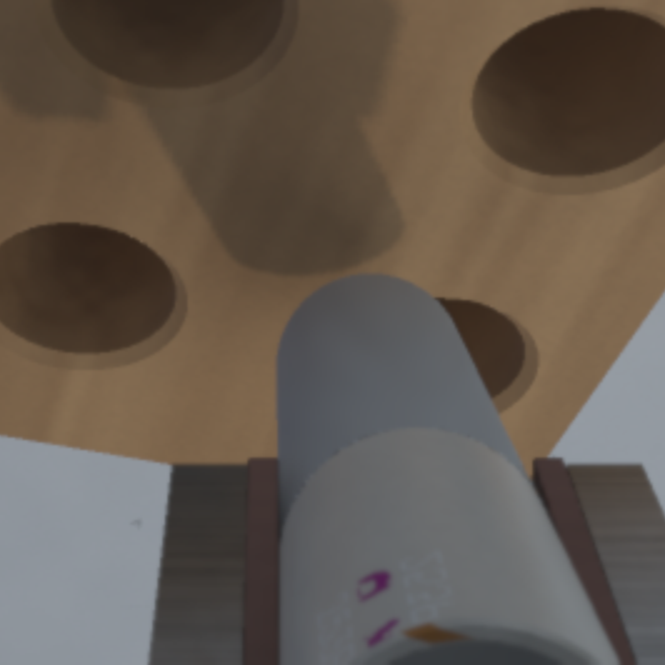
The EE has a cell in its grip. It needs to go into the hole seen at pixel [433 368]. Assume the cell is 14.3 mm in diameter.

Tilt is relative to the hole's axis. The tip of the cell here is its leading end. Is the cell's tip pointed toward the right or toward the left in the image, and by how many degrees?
Toward the left, 4°

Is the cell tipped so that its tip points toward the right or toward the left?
Its tip points toward the left.

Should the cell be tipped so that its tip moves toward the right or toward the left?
Its tip should move toward the right.

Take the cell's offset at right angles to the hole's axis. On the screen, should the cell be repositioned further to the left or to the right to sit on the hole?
It should be repositioned further to the right.

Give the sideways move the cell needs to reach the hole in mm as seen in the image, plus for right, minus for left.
+5 mm

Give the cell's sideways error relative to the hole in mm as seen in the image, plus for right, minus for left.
-5 mm

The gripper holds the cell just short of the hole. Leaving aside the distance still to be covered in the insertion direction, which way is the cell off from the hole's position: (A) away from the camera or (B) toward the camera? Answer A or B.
B

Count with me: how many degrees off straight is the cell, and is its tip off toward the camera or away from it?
34 degrees, away from the camera.

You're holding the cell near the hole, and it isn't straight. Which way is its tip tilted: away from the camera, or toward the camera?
away

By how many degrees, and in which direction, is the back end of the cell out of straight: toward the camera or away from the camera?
34°, toward the camera
